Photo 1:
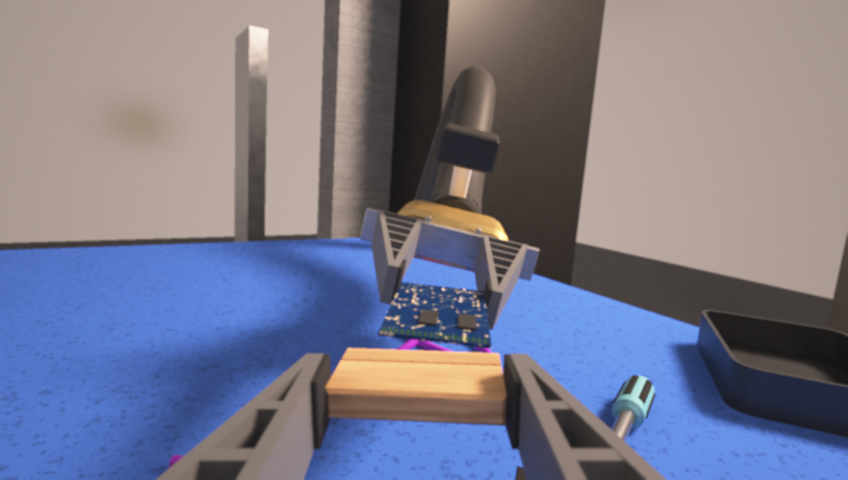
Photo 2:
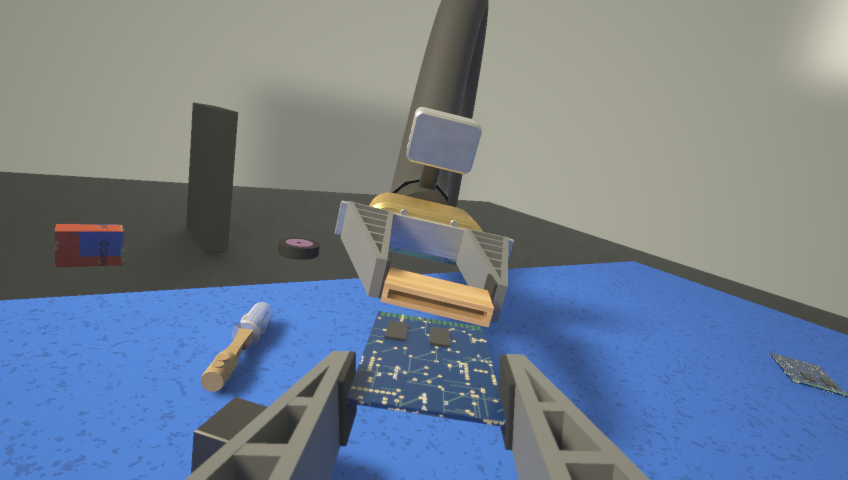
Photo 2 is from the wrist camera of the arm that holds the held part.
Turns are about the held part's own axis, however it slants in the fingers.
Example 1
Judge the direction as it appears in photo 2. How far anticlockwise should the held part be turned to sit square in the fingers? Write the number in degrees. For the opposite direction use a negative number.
8
